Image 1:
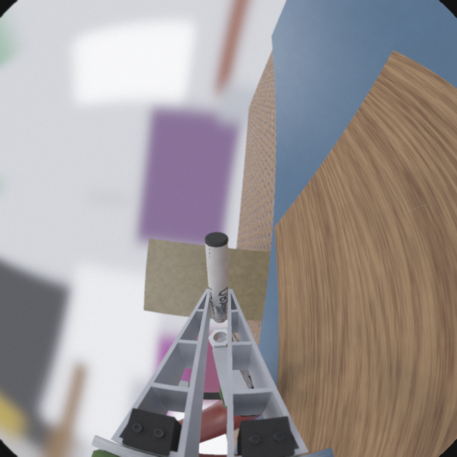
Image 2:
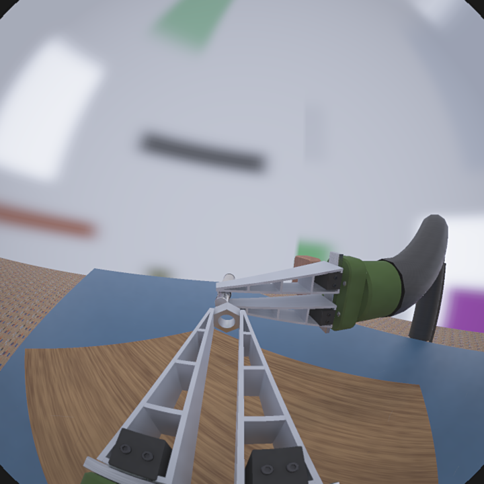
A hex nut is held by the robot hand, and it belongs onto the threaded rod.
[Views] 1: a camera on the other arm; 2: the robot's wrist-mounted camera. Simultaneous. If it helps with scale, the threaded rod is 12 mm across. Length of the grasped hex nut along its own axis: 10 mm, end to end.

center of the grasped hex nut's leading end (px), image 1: (220, 337)
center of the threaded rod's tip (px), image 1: (219, 318)
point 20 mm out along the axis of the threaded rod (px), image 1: (220, 330)
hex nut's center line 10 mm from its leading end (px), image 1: (222, 342)
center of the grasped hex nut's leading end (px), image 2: (227, 313)
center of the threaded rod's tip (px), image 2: (221, 303)
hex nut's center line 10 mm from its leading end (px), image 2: (226, 321)
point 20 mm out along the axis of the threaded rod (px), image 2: (217, 313)
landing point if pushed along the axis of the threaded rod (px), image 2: (229, 304)
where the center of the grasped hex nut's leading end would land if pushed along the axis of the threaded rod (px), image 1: (219, 324)

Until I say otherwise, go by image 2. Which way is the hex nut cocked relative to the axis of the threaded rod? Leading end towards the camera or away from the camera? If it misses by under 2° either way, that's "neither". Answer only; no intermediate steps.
towards

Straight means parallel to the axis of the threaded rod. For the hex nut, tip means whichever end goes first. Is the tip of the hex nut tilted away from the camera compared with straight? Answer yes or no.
no

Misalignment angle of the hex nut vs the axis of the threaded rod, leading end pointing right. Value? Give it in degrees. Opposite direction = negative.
-4.6

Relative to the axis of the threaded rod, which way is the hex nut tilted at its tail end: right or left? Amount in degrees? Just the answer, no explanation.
4.6° right

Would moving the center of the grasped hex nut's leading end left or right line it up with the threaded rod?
left

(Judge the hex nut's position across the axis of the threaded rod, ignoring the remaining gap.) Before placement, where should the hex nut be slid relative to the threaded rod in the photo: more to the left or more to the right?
It should be slid more to the left.
